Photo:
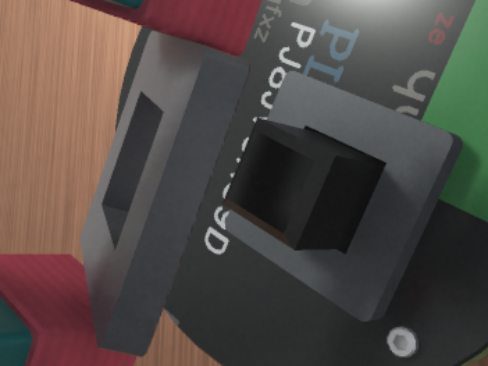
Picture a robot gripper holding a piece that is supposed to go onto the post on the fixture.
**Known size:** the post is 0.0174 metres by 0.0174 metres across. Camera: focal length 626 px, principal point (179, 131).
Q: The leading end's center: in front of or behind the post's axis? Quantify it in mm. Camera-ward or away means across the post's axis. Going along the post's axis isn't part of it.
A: 0.3 mm behind
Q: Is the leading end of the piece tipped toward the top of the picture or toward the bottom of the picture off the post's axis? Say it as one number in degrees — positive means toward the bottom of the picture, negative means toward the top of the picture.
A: 10
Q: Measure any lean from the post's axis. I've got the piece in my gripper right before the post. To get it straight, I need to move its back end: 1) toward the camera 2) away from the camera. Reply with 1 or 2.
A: 1
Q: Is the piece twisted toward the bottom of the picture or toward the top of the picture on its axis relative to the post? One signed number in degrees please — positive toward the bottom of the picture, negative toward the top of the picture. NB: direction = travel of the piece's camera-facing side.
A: -3
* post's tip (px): (268, 180)
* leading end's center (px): (166, 174)
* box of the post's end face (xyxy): [227, 130, 314, 233]
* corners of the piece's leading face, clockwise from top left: (182, 41), (254, 62), (144, 364), (110, 245)
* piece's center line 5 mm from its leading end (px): (133, 164)
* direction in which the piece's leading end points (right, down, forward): [0.92, 0.29, 0.26]
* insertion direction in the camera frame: [0.67, 0.13, 0.73]
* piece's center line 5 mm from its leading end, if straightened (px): (141, 171)
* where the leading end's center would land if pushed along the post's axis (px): (266, 185)
